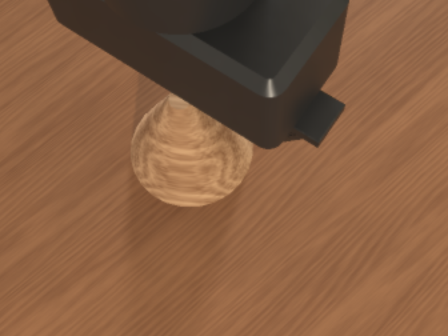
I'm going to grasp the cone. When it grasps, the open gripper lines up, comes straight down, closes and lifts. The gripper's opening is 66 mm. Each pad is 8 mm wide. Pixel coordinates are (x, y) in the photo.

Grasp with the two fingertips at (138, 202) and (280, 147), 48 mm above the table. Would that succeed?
No.
